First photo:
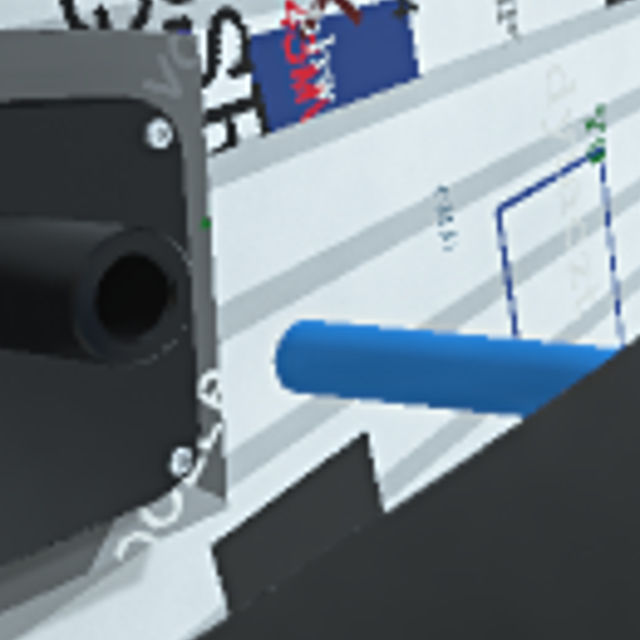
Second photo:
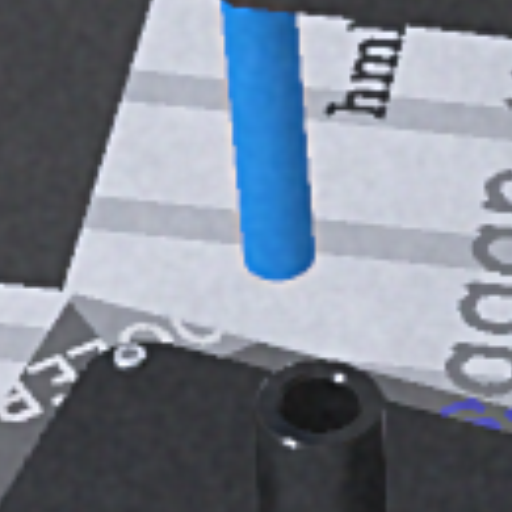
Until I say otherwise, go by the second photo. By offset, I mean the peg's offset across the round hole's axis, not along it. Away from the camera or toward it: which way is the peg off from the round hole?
away
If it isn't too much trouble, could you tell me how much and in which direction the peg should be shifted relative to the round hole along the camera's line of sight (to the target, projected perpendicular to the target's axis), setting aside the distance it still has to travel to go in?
8.9 mm toward the camera
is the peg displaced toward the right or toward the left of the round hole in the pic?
toward the left
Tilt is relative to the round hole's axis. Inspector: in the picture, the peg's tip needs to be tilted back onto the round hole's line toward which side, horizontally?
Left
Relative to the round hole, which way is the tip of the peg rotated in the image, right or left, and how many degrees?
Right, 2 degrees
